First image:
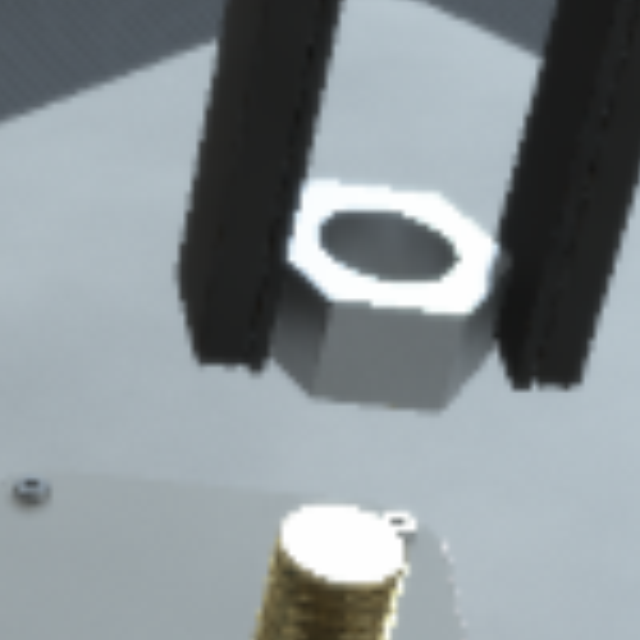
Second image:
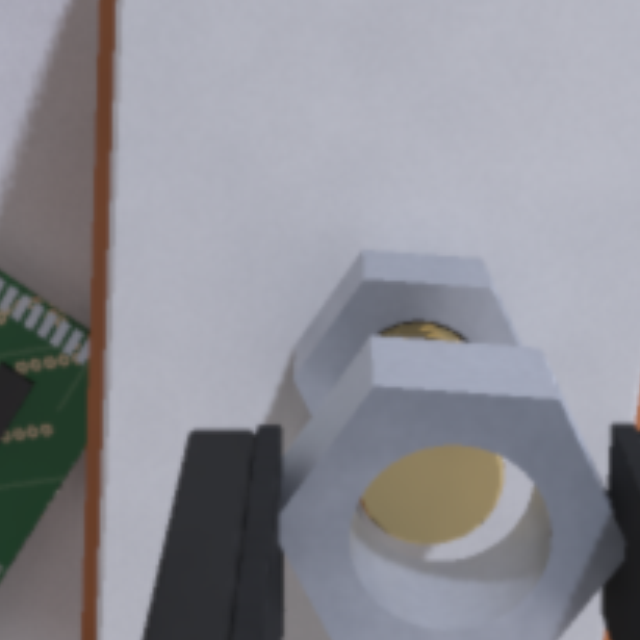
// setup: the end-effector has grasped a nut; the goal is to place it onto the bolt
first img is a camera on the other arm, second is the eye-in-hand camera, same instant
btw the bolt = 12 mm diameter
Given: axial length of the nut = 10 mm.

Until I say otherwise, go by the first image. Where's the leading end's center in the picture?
x=364, y=345
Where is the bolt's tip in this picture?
x=343, y=543
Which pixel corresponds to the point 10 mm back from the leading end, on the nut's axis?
x=387, y=247
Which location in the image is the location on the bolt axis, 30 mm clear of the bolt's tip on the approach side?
x=413, y=251
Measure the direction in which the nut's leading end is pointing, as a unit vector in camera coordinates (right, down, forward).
[-0.19, 0.82, 0.54]
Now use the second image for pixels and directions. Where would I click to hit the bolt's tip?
x=429, y=478
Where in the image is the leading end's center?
x=441, y=476
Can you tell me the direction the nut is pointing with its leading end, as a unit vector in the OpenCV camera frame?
[0.01, -0.35, 0.94]
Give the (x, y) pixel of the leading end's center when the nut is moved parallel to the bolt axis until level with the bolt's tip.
x=429, y=396
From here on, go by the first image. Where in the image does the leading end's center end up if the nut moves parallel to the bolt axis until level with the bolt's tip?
x=328, y=496
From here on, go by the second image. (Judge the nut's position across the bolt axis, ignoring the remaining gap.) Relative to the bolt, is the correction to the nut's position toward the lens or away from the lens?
Away from the lens
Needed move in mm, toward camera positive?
-6.7 mm
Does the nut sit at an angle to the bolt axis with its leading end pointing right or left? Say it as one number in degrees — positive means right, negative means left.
0.0
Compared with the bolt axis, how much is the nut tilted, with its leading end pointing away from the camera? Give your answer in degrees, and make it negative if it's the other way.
0.0
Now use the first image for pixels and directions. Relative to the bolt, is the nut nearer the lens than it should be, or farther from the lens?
Farther
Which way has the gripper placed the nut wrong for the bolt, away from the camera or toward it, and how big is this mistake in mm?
Away from the camera, 6.4 mm.
